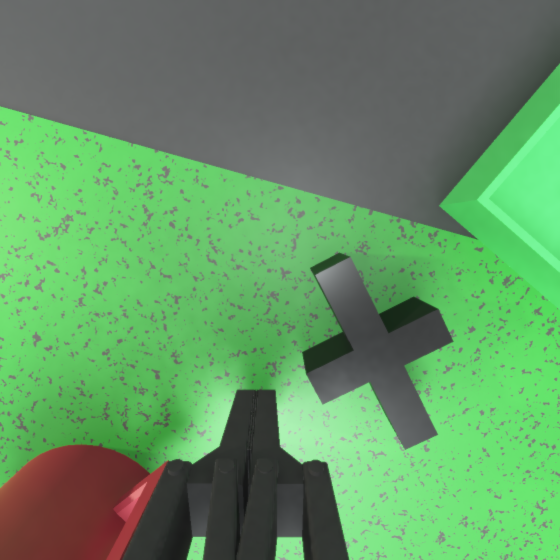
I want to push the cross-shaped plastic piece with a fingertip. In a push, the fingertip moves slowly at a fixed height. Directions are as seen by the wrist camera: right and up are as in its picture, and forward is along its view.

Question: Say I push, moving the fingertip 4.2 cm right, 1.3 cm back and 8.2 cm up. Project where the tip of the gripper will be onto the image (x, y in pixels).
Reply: (361, 214)

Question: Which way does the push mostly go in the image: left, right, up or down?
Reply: up

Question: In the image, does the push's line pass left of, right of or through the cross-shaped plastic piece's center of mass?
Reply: Left of it

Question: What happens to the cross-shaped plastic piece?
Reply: It slides, and turns clockwise by about 40° (seen from above).
